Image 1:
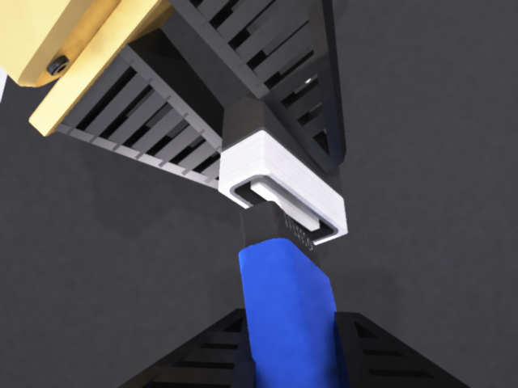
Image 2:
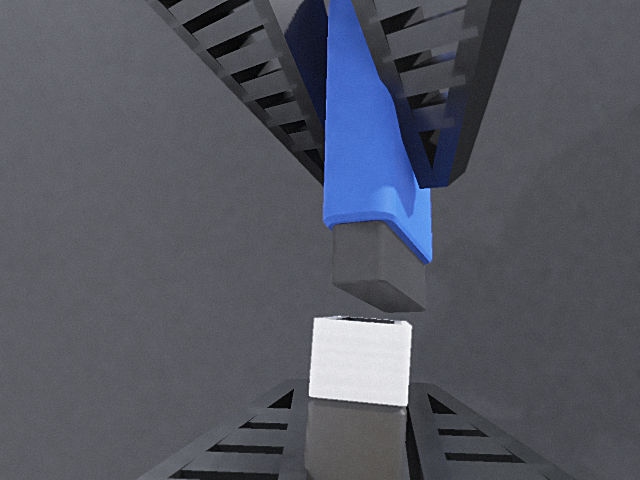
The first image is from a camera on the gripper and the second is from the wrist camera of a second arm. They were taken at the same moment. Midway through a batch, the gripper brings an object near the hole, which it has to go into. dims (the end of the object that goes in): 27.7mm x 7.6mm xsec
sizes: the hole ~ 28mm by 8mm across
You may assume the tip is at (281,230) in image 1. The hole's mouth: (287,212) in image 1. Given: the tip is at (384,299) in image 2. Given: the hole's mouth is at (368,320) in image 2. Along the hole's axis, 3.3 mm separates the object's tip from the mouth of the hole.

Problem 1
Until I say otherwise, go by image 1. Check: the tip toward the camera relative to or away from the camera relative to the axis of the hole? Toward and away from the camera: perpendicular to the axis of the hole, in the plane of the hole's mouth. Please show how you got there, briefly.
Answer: Image 1: tip at (281,230), hole at (287,212)
Image 2: tip at (384,299), hole at (368,320)
Let g be the gap along the axis, d the offset away from image 1's camera, and s the offset to the right in image 1
s ≈ -1.5 mm
In image 1 it looks 3.7 mm out along the axis: 0.84 g + 0.54 d + 0.01 s = 3.7
In image 2 it looks 3.3 mm out along the axis: 1.0 g + 0.02 d + 0.01 s = 3.3
Solving: g = 3.3 mm, d = 1.8 mm
=> away

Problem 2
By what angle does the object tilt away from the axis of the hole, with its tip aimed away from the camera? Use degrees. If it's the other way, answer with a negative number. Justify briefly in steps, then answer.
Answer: If it were straight, the object would be seen about 59° from end-on
It's seen about 64° from end-on
Its back end leans 64 - 59 = 5° away from the camera, so its tip points toward the camera
=> -5

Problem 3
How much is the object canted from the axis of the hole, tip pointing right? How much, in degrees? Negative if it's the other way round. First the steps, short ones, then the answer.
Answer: Tip at (281,230)
30 mm back along its center line: (309,375)
If it were straight, that would be at (285,374)
The difference has a component of 23.8 px right
At about 5.54 px/mm, that's 23.8 / 5.54 = 4.3 mm
Its back end leans asin(4.3 / 30) = 8° that way, so its tip points left
=> -8

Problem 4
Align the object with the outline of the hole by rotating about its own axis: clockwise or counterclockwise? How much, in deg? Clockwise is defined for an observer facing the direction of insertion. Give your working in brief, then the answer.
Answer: Across its tip, its midline runs from (265,235) to (297,224)
Matched to the hole, that would run from (267,236) to (295,223)
So it's rolled about 15° clockwise
=> counterclockwise, 15°

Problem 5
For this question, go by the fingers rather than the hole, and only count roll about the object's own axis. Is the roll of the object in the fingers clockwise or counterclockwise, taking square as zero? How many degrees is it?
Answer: counterclockwise, 22°

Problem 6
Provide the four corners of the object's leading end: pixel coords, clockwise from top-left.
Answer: (237,210), (273,198), (316,245), (287,254)

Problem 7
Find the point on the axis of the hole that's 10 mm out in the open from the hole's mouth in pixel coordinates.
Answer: (289,253)

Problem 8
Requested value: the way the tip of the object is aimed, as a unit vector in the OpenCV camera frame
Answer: [-0.14, -0.85, 0.51]

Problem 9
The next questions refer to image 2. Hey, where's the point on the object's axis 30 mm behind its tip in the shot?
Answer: (383,123)

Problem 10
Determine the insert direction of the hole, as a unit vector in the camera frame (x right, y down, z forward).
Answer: [-0.07, 0.99, -0.12]

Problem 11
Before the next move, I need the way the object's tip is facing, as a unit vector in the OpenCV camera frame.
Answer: [-0.02, 0.96, -0.27]

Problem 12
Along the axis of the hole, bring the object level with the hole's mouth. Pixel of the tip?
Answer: (383,321)

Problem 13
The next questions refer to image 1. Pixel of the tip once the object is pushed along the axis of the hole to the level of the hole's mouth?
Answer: (280,217)

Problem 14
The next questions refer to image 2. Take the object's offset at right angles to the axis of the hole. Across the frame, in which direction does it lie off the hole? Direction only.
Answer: right

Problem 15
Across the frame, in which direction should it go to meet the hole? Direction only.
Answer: left
